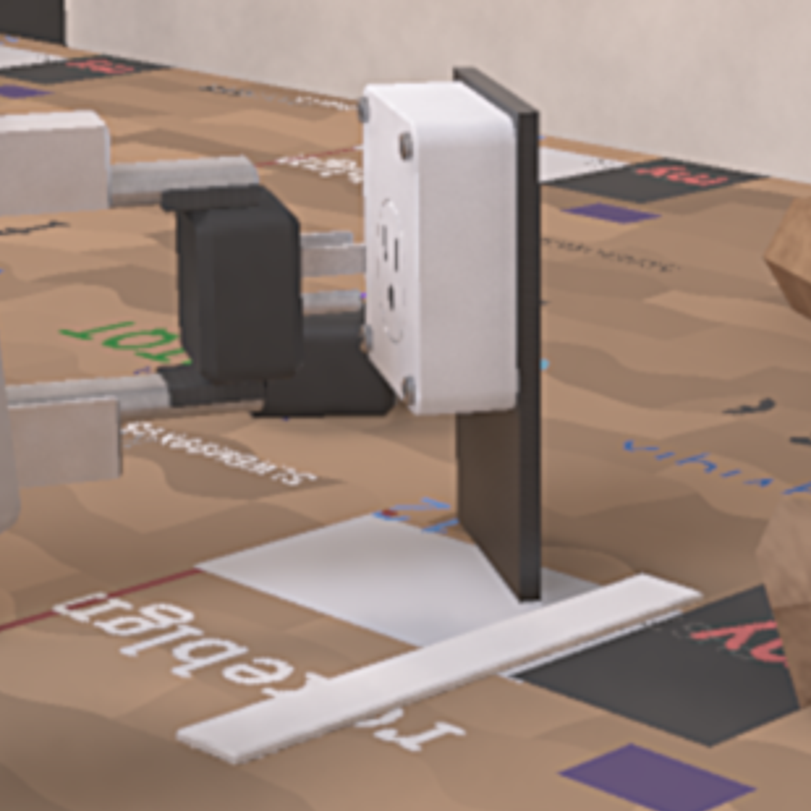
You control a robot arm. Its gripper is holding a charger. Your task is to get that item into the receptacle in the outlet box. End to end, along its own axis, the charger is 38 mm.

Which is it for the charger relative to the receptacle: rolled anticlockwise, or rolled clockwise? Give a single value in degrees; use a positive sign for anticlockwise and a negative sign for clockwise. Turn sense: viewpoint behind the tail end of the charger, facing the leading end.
-1
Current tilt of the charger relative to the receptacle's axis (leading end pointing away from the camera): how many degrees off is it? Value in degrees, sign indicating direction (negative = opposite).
2
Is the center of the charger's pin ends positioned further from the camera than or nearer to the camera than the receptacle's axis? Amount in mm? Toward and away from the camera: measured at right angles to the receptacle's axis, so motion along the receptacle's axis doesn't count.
Can't tell exactly from this view: probably between 6.0 mm nearer and 7.0 mm further. I'd look again from closer, or from another side.
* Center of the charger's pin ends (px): (359, 274)
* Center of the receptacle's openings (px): (391, 271)
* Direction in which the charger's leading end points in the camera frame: [0.93, -0.08, 0.35]
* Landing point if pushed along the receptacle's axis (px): (390, 272)
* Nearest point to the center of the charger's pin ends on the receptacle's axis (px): (359, 273)
